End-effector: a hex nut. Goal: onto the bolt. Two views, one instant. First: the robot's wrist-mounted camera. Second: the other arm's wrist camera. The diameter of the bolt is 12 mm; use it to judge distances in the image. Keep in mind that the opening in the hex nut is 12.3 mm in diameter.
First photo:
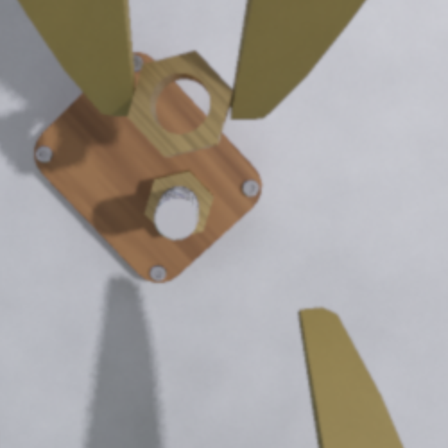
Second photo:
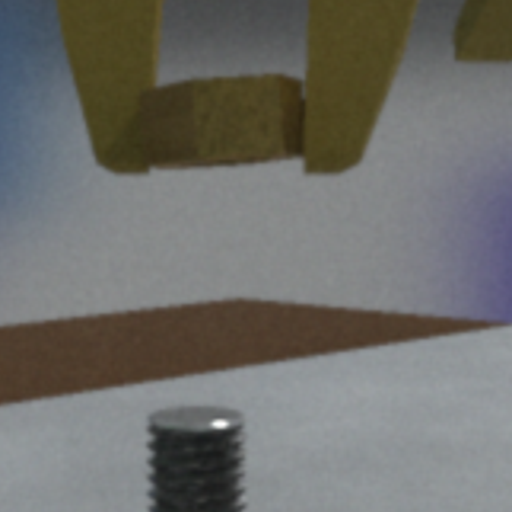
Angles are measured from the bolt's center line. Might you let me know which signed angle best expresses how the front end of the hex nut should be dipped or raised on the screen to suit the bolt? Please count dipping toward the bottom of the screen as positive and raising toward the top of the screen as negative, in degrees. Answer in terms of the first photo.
-4°
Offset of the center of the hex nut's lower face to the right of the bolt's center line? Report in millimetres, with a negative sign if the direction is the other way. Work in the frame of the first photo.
2
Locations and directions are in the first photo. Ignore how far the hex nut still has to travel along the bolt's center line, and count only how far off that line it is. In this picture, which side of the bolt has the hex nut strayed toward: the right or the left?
It has strayed toward the right.
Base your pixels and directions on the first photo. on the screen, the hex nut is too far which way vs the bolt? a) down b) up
b
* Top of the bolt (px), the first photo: (175, 218)
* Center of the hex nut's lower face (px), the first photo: (183, 108)
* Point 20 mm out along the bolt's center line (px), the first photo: (173, 229)
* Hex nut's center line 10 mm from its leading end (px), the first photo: (179, 103)
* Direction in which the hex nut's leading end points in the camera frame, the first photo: [0.13, -0.12, 0.98]
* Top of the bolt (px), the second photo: (196, 414)
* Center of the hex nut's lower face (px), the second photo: (225, 162)
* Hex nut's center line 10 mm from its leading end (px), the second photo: (221, 86)
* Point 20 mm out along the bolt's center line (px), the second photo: (194, 242)
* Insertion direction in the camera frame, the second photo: [0.03, 0.99, 0.13]
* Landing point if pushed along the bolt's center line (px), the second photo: (227, 376)
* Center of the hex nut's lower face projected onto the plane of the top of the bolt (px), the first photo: (185, 111)
